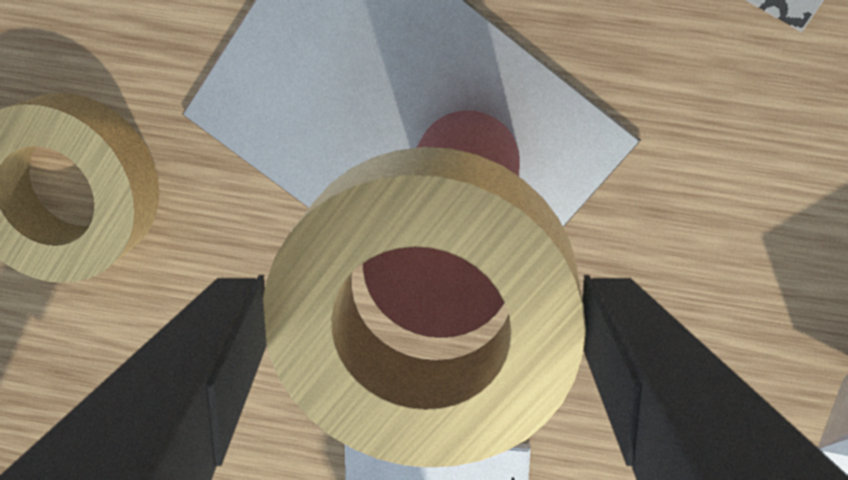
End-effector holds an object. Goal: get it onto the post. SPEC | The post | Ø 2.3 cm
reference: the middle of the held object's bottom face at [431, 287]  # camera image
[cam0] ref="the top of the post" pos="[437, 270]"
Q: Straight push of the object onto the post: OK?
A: Yes. It's lined up and straight, so guide it straight on.

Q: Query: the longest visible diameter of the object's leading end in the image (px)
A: 289 px

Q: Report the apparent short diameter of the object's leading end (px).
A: 262 px

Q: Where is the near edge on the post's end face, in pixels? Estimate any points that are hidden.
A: [456, 201]

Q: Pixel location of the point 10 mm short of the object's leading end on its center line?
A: [423, 317]

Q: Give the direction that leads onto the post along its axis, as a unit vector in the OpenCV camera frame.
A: [0.12, -0.35, 0.93]

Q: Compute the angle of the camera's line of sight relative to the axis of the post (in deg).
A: 23 degrees

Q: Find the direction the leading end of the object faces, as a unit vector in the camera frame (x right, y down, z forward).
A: [0.12, -0.35, 0.93]

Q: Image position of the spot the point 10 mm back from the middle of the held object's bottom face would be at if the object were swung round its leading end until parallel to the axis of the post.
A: [423, 317]

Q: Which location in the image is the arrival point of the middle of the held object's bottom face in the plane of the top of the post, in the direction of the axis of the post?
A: [436, 270]
